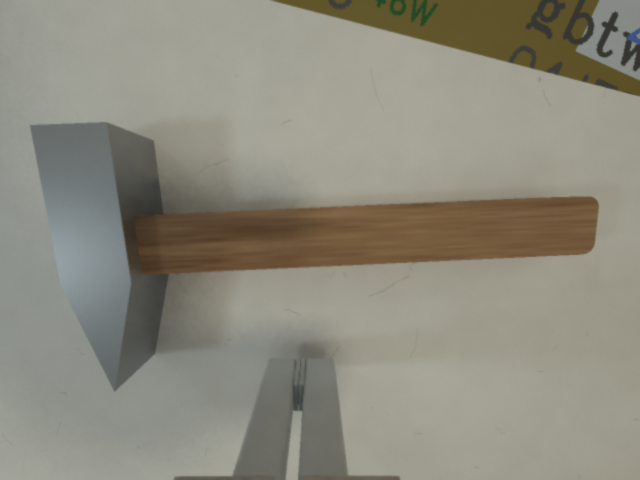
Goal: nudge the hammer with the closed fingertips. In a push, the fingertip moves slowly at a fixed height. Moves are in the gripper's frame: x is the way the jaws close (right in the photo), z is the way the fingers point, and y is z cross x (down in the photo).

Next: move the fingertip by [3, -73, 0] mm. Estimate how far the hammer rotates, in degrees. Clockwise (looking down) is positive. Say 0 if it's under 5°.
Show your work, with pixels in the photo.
The push goes from [301, 369] to [308, 208].
In the photo, it goes mostly up.
The center of mass is at [143, 236]. Projected to the push's height, it's at [147, 235].
The push's line passes right of the center of mass.
Pushing up, right of the center of mass, turns it counterclockwise.
Answer: -23

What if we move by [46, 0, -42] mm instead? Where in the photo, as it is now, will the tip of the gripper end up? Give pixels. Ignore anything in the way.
[445, 459]
